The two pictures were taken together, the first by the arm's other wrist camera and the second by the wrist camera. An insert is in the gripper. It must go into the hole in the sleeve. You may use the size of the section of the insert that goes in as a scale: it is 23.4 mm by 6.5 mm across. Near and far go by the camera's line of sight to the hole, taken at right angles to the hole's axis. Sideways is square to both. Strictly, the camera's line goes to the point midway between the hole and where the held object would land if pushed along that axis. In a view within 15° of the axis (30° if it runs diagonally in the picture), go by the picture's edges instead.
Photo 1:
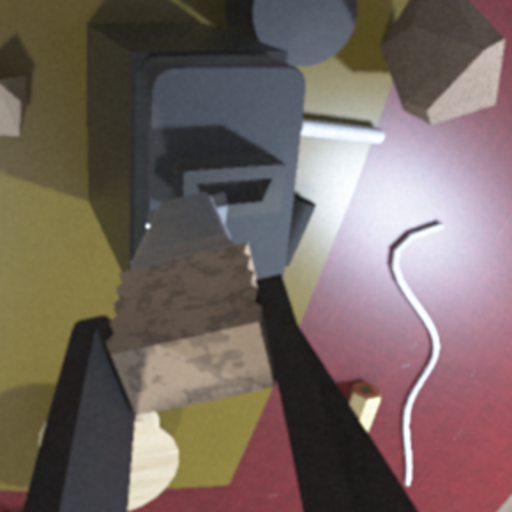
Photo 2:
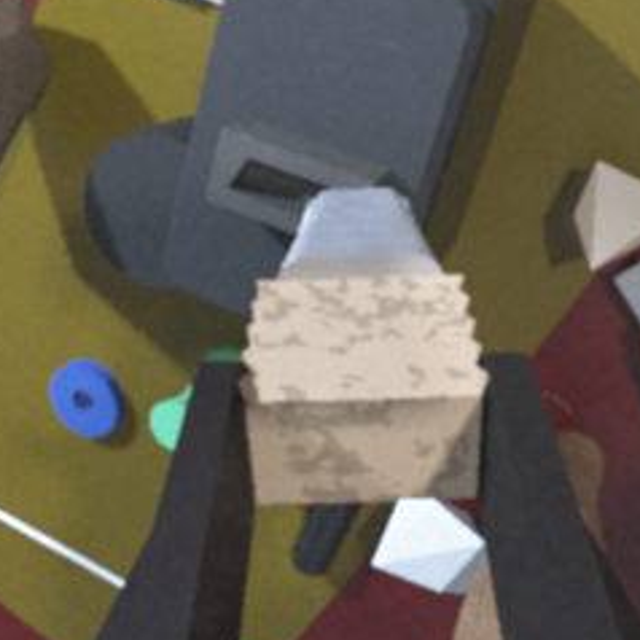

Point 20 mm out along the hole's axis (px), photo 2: (247, 217)
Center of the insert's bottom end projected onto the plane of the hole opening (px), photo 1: (184, 205)
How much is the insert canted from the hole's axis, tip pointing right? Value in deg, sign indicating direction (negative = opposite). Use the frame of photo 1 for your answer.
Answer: 13
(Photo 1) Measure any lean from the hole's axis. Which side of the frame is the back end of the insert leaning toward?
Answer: Left
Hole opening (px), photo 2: (286, 191)
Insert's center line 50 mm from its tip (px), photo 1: (191, 298)
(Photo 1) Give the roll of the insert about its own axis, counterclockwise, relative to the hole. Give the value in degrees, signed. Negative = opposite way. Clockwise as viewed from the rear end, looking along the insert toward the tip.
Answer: 17
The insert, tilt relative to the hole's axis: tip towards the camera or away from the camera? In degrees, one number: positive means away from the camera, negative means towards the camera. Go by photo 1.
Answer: 13
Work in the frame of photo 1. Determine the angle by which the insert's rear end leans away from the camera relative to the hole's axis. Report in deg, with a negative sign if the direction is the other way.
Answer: -13
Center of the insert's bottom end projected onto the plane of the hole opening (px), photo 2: (364, 207)
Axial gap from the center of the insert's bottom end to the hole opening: 4.5 mm
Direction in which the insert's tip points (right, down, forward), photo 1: [-0.01, -0.44, 0.90]
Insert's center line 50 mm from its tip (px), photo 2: (362, 343)
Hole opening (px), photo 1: (235, 192)
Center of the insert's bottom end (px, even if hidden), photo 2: (358, 213)
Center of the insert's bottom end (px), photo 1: (189, 211)
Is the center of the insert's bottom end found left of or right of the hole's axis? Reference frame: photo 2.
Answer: Right
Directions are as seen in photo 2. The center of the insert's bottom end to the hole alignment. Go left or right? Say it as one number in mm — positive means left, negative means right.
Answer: 16.5
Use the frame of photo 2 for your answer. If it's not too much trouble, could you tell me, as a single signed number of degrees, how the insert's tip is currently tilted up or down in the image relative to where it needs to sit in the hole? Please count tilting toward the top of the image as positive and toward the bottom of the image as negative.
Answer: +6°
